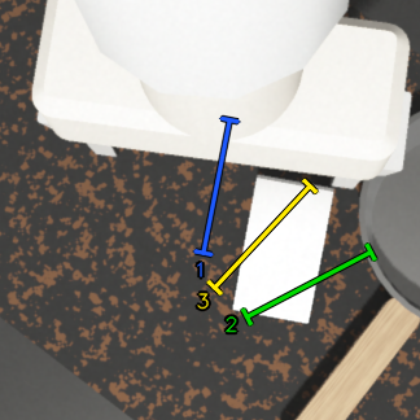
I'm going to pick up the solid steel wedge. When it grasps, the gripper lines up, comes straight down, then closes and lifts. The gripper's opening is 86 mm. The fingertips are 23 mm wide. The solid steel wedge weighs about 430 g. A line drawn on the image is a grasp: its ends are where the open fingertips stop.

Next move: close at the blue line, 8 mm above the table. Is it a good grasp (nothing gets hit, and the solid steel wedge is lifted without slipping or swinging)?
No.
